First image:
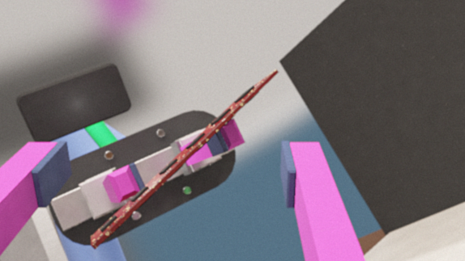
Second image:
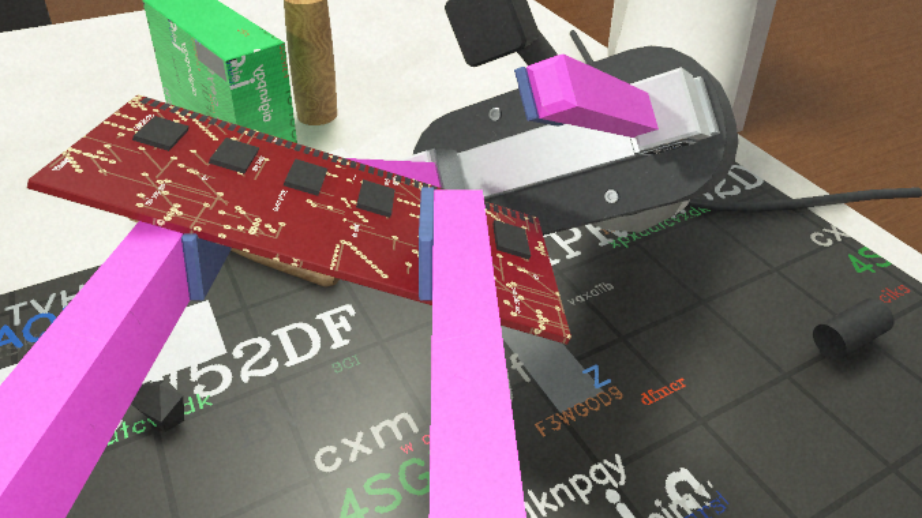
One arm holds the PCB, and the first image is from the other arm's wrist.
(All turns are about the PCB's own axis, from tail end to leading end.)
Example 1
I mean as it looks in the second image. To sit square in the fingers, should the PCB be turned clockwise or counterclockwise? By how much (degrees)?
counterclockwise, 19°

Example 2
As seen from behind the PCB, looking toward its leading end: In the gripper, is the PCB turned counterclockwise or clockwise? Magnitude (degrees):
clockwise, 19°
